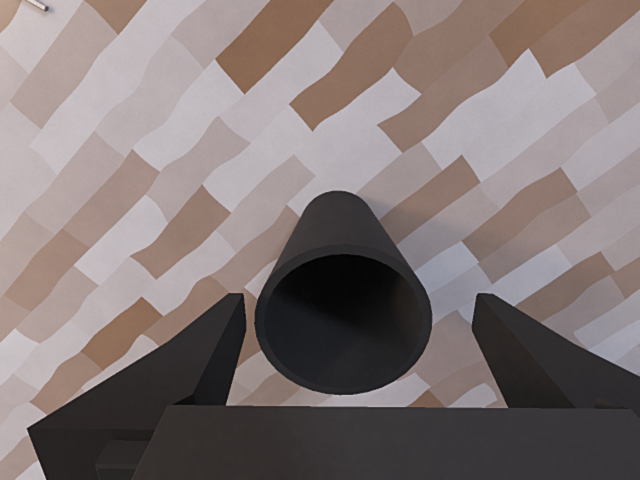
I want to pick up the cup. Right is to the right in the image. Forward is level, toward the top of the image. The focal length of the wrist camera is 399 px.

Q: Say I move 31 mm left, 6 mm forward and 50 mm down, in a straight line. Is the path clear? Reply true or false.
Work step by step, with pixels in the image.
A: Path of the gripper's tip: (358, 310) to (282, 240)
Height above the table: 104 mm to 55 mm
After 25 mm, a finger hits the cup at (432, 314).
Answer: false

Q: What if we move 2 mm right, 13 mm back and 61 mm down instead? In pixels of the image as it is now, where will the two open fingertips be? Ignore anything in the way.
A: (274, 267) and (432, 267)

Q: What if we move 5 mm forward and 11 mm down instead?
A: (250, 281) and (465, 282)

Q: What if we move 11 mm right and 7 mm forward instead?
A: (277, 291) and (511, 292)

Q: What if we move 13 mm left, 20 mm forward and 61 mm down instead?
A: (240, 203) and (407, 203)
